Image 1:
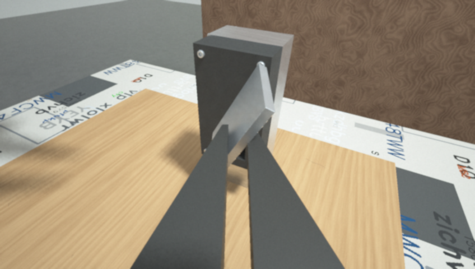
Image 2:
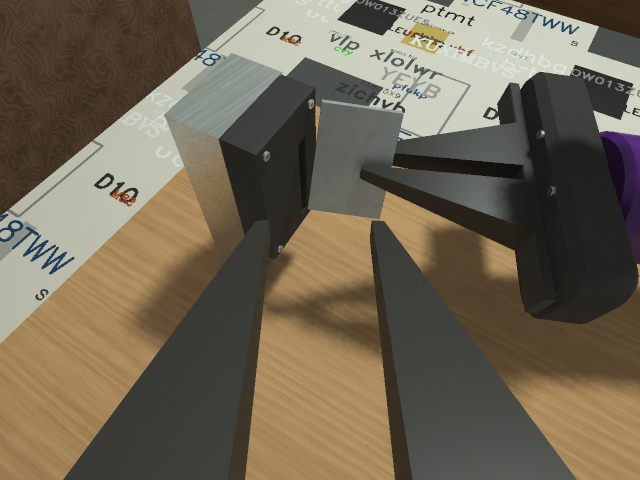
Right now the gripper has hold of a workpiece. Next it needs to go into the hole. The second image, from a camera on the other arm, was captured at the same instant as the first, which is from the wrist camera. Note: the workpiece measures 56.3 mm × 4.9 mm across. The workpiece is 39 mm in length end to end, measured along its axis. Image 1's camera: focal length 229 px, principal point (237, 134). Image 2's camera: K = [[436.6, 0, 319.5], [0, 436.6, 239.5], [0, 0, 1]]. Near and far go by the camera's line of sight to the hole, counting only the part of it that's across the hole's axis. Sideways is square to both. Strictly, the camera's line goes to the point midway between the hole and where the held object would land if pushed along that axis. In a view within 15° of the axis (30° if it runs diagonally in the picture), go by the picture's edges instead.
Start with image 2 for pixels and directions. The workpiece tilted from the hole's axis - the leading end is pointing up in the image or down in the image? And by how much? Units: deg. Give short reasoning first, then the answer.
Leading end at (314, 157)
20 mm back along its center line: (353, 163)
If it were straight, that would be at (349, 172)
The difference has a component of 11.0 px up in the image
At about 2.05 px/mm, that's 11.0 / 2.05 = 5.4 mm
Its rear end leans asin(5.4 / 20) = 16° that way, so its leading end points down in the image
Answer: Down, 16°

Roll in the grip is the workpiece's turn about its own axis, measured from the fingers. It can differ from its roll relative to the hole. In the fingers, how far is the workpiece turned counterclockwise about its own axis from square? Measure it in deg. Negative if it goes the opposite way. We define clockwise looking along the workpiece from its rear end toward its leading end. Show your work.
Across its leading end, its midline runs from (307, 207) to (321, 100)
Square in the fingers, that would run from (310, 190) to (319, 116)
So it's rolled about 29° clockwise
Answer: -29

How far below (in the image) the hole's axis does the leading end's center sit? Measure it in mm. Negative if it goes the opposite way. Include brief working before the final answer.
Leading end at (314, 157), hole at (303, 178)
Gap along the axis ≈ 8.2 mm
Pushed straight in, it lands at (300, 151)
Its miss has a component of 23.8 px up in the image
Scale that way ≈ 1.91 px/mm
Offset = 23.8 / 1.91 = 12.5 mm
Answer: -12.5

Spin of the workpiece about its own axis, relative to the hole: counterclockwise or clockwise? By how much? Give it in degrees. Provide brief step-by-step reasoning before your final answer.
Across its leading end, its midline runs from (307, 207) to (321, 100)
Matched to the hole, that would run from (310, 191) to (319, 115)
So it's rolled about 28° clockwise
Answer: Clockwise, 28°

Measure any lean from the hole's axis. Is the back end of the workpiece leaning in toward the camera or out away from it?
away

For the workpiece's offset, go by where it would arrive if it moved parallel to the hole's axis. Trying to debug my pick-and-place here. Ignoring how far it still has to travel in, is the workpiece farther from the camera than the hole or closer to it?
Closer

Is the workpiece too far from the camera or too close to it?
Too close to the camera, by 20.2 mm.
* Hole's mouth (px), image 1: (242, 129)
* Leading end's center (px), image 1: (236, 103)
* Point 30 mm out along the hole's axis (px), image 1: (223, 156)
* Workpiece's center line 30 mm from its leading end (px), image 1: (236, 138)
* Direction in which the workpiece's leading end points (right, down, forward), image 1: [0.00, -0.68, 0.73]
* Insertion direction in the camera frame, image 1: [0.40, -0.55, 0.73]
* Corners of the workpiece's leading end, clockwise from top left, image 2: (321, 99), (308, 205), (307, 209), (321, 101)
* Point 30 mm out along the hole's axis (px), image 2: (351, 200)
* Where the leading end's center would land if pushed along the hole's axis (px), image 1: (241, 97)
